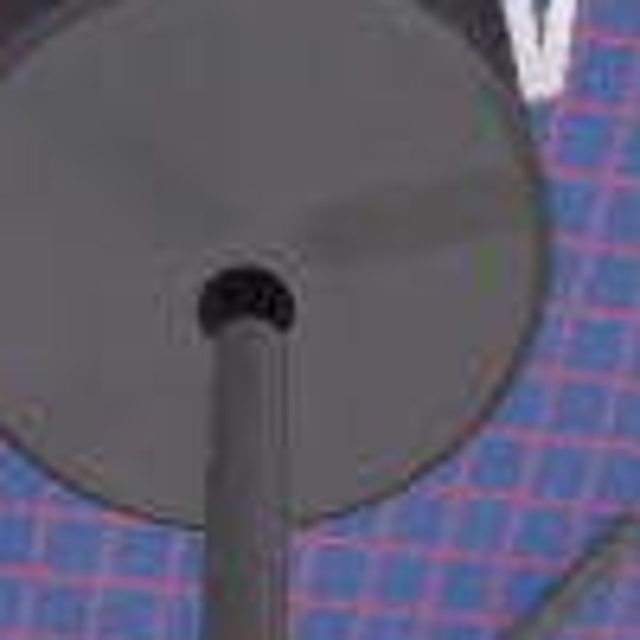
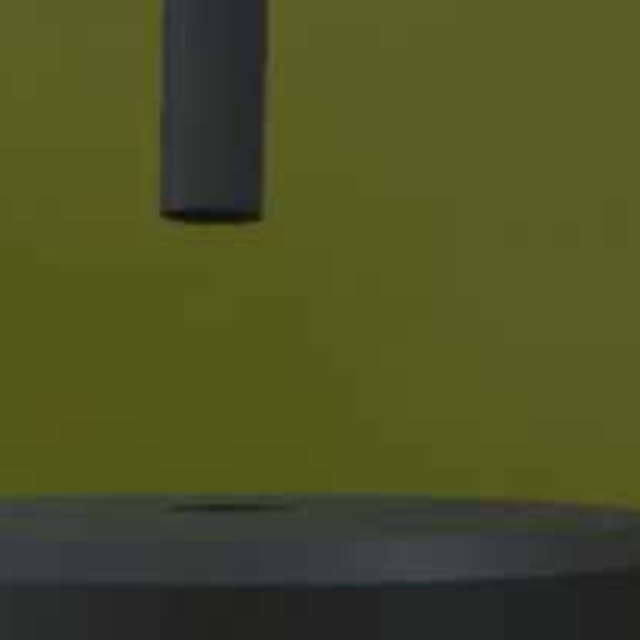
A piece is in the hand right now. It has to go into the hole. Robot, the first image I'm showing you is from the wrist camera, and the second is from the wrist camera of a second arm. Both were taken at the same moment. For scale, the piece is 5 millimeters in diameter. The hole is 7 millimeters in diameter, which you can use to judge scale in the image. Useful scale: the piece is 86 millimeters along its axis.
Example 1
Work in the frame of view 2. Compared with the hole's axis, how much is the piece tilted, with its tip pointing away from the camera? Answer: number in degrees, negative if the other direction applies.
-3
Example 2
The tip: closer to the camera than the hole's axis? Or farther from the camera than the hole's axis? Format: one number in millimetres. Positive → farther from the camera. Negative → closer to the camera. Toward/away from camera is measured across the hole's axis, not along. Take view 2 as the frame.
-3.5
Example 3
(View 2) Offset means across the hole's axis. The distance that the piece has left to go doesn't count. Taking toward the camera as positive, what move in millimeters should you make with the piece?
-3.5 mm
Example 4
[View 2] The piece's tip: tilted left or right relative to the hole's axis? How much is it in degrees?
left, 1 deg
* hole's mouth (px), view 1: (245, 310)
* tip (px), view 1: (248, 350)
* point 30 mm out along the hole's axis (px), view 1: (245, 519)
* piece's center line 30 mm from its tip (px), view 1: (244, 615)
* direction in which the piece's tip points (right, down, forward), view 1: [0.01, -0.48, 0.88]
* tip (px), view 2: (211, 216)
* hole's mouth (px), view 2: (232, 508)
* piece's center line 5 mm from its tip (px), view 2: (213, 107)
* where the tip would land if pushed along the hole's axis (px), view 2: (211, 511)
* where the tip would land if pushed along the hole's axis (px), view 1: (248, 263)
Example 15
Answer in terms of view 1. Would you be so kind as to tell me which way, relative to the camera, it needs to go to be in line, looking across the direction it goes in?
Away from the camera
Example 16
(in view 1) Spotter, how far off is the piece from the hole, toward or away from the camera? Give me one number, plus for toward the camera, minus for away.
+3.6 mm
